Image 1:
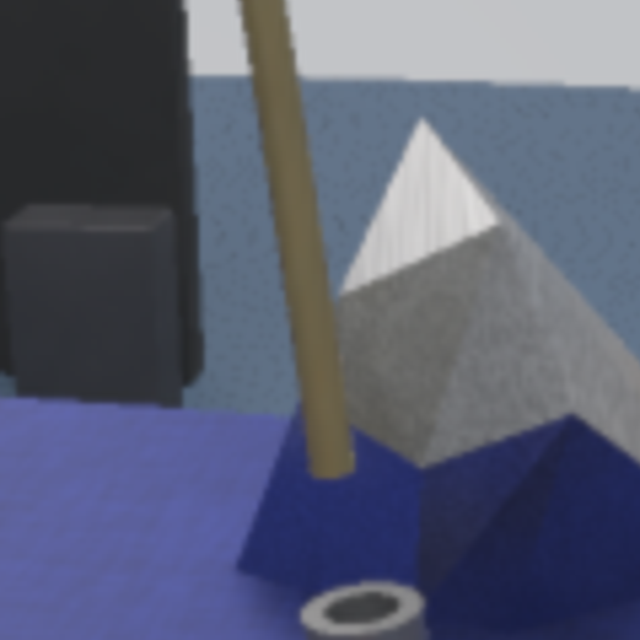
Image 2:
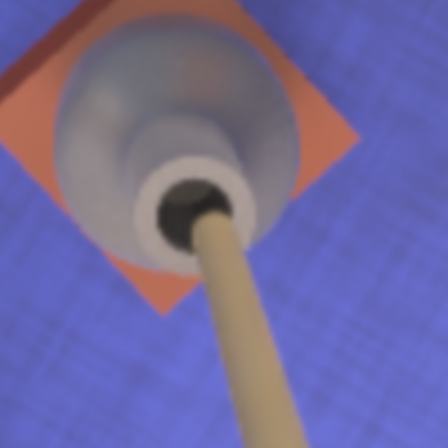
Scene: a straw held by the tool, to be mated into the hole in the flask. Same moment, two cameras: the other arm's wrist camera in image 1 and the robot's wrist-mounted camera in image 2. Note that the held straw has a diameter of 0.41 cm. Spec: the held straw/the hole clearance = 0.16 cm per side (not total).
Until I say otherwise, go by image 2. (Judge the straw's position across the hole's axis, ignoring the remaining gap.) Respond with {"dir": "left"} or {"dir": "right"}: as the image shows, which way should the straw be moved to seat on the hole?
{"dir": "left"}
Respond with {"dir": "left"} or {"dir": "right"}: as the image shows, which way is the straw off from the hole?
{"dir": "right"}
